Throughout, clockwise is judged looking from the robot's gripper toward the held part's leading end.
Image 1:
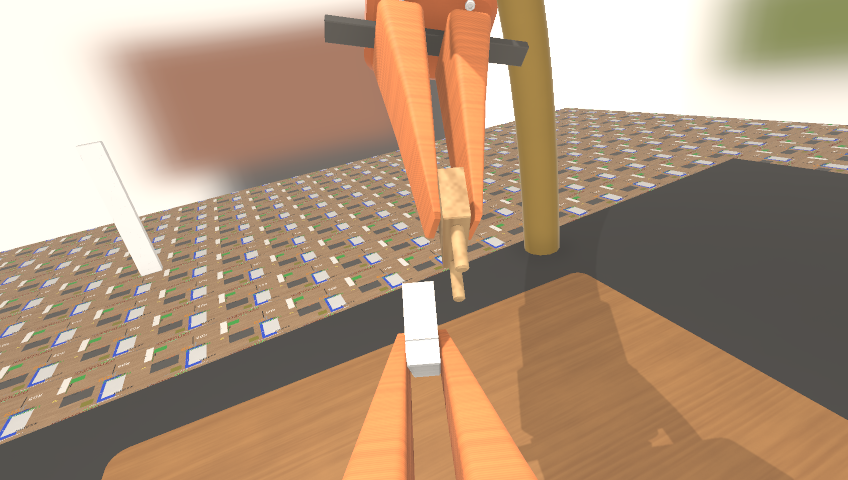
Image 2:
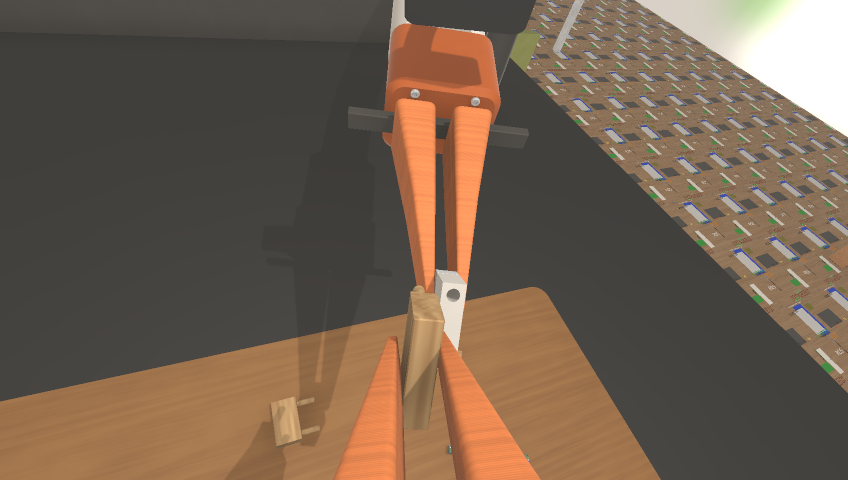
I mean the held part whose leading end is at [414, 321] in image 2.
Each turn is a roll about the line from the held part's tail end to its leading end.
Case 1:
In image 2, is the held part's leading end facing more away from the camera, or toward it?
Away

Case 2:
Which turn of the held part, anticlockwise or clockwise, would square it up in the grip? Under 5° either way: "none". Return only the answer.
Anticlockwise

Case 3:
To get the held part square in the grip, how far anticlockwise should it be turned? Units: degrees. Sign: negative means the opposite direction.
12
